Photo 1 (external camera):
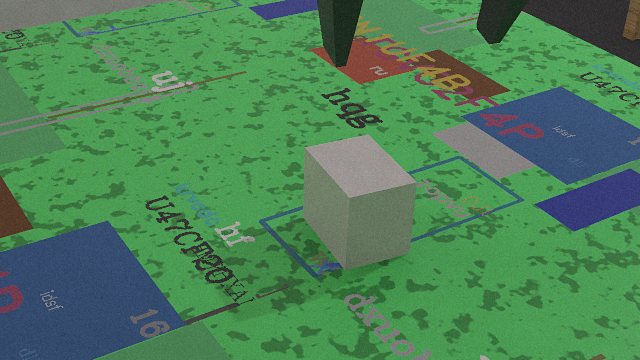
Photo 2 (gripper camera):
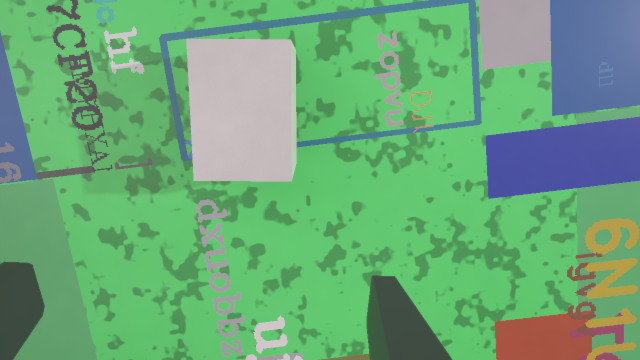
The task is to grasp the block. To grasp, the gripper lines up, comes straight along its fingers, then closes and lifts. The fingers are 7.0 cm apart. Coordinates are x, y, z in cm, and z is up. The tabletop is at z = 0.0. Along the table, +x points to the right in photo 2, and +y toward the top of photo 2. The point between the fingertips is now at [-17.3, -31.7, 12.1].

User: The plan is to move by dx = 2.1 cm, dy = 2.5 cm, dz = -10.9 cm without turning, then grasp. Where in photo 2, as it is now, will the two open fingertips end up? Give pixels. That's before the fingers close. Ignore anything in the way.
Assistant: [228, 124] and [387, 131]

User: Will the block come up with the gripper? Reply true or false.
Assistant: false

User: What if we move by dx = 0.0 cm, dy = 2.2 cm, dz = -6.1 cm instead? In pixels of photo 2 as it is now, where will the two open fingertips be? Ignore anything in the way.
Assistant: [139, 146] and [349, 155]
